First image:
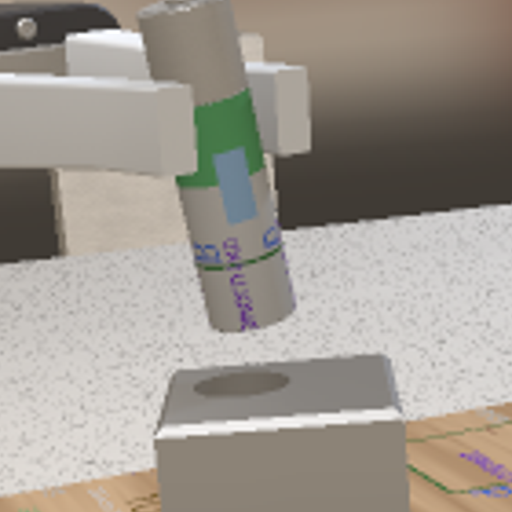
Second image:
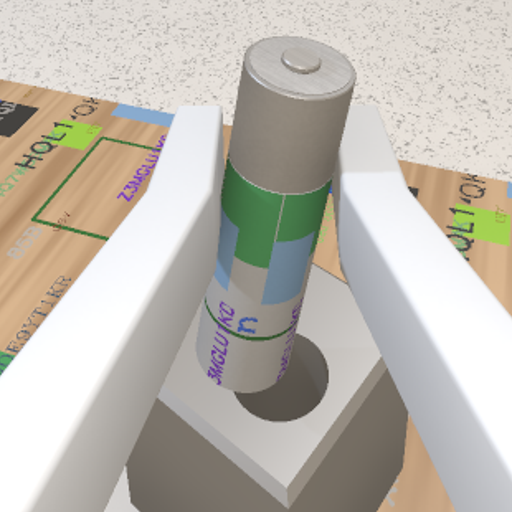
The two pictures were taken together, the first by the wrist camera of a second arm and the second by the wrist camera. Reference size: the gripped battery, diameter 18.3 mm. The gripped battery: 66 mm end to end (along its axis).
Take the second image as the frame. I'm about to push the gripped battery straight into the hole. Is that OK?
Not yet. Swing the gripped battery's upper end 9° left, pivoting on its tip. Move the gripped battery 0.0073 m right and 0.0036 m to the far side. Then slide it straight in.
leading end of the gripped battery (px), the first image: (253, 316)
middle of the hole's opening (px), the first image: (241, 384)
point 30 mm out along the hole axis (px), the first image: (228, 238)
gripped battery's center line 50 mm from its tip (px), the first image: (199, 78)
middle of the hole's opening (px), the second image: (279, 373)
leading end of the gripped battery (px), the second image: (242, 349)
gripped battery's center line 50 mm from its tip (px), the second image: (285, 139)
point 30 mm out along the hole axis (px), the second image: (279, 264)
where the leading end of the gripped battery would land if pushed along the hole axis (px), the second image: (244, 391)
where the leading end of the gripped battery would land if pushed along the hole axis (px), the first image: (258, 373)
